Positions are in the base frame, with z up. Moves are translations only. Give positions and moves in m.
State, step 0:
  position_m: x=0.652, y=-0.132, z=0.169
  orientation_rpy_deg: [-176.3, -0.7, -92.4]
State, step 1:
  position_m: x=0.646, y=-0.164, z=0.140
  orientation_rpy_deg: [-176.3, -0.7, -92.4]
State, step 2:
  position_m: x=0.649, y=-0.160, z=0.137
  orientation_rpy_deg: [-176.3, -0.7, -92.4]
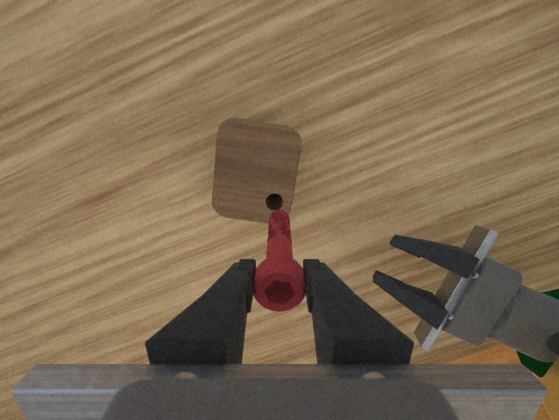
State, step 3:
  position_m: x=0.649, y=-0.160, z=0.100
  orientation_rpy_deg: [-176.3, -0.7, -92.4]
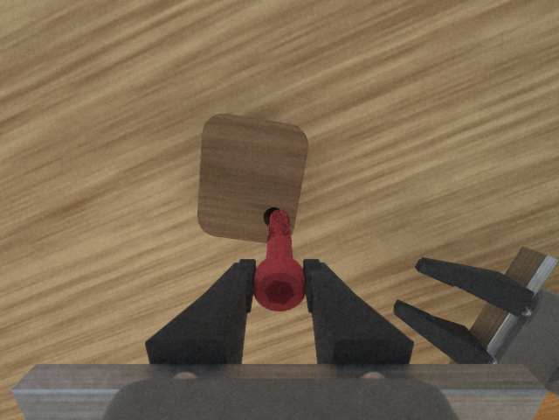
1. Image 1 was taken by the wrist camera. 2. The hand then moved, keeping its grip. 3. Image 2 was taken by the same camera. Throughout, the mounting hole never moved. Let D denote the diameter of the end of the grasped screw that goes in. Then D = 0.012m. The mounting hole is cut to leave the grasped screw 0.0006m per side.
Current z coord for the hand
0.100 m
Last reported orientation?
[-176.3, -0.7, -92.4]
